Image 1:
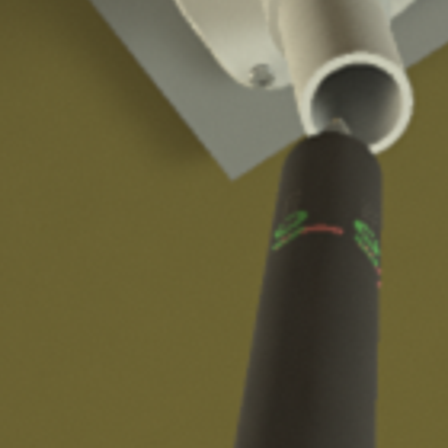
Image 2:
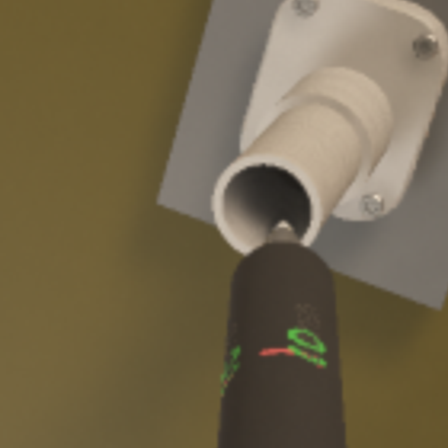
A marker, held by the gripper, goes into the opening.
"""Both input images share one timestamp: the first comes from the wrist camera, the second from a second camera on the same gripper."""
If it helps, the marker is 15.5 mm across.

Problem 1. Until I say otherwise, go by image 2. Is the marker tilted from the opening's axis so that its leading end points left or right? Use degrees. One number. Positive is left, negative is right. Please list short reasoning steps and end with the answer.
Leading end at (283, 225)
50 mm back along its center line: (282, 357)
If it were straight, that would be at (192, 344)
The difference has a component of 87.7 px right
At about 7.19 px/mm, that's 87.7 / 7.19 = 12.2 mm
Its back end leans asin(12.2 / 50) = 14° that way, so its leading end points left
So: 14
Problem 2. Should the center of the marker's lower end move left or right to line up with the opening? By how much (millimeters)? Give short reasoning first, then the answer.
Leading end at (283, 225), opening at (266, 208)
Gap along the axis ≈ 10.3 mm
Pushed straight in, it lands at (297, 206)
Its miss has a component of 31.4 px right
Scale that way ≈ 5.7 px/mm
Offset = 31.4 / 5.7 = 5.5 mm
So: Left, 5.5 mm
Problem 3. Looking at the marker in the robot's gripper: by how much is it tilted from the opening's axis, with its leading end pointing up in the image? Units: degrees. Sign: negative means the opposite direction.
1
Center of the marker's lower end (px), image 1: (337, 122)
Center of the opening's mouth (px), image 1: (356, 106)
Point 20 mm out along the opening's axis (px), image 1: (374, 167)
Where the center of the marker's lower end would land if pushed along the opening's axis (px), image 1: (329, 92)
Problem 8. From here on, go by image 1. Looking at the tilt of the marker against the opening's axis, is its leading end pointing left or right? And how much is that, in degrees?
Right, 7°
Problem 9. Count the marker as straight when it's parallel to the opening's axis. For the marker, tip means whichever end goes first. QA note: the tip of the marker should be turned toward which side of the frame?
Left
